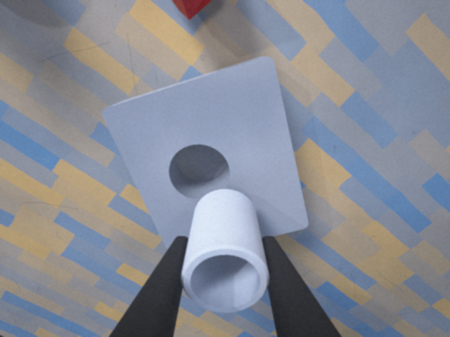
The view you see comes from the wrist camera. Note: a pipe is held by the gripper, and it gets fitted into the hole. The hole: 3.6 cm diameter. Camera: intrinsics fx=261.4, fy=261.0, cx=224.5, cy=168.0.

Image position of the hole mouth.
(199, 173)
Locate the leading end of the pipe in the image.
(225, 217)
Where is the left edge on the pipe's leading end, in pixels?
(194, 214)
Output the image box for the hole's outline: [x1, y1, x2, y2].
[168, 144, 229, 200]
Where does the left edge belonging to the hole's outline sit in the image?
(168, 170)
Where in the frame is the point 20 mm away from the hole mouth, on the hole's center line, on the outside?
(195, 189)
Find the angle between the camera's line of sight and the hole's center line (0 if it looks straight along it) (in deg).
25
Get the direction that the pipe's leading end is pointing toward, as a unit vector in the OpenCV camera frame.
[0.00, -0.37, 0.93]
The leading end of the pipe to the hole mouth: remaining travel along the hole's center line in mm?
14 mm
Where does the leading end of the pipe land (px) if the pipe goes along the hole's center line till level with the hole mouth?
(225, 204)
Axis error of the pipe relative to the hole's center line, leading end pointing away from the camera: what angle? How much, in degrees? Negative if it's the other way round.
+1
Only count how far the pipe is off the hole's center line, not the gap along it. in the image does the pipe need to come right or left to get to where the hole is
left
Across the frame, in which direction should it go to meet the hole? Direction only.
left
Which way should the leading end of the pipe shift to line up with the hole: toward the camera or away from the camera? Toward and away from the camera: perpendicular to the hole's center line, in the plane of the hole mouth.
Toward
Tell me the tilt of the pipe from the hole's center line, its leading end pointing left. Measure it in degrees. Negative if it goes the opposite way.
0
